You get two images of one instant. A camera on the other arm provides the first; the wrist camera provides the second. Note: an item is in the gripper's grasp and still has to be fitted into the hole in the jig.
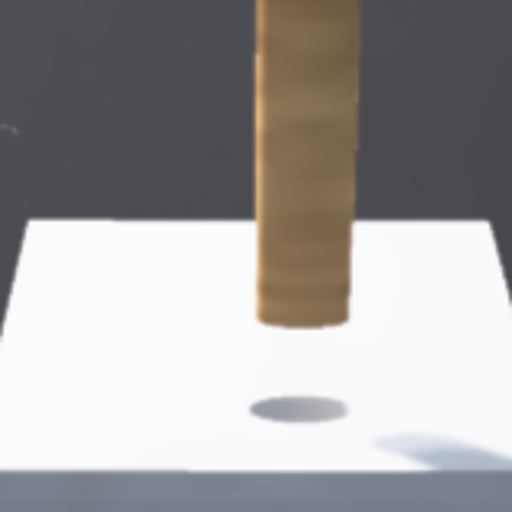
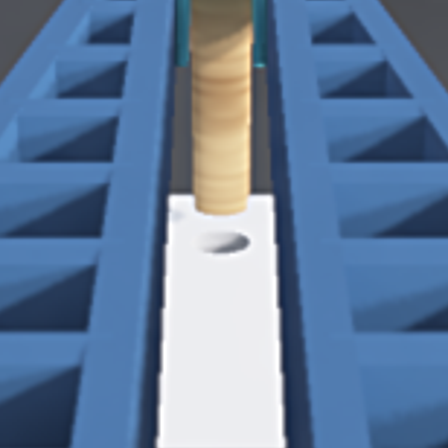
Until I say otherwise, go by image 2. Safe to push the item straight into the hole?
Yes. It's lined up and straight, so slide it straight in.
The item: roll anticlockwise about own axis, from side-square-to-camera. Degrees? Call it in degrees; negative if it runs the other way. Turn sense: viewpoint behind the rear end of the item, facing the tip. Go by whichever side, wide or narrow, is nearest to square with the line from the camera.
0
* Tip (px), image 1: (302, 319)
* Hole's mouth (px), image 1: (300, 409)
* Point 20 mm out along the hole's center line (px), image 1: (305, 200)
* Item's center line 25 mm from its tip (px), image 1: (308, 41)
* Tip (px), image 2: (220, 207)
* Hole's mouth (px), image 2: (220, 242)
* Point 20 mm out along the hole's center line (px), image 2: (220, 157)
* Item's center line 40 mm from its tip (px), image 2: (221, 17)
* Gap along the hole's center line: 9 mm
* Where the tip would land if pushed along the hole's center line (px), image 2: (220, 243)
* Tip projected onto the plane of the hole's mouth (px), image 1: (300, 407)
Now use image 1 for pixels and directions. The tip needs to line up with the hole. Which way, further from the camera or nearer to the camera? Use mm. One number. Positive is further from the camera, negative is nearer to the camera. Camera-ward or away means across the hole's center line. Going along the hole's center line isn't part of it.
0
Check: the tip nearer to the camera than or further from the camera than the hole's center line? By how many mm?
0 mm
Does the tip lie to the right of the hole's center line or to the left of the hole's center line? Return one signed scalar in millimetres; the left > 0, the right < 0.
0
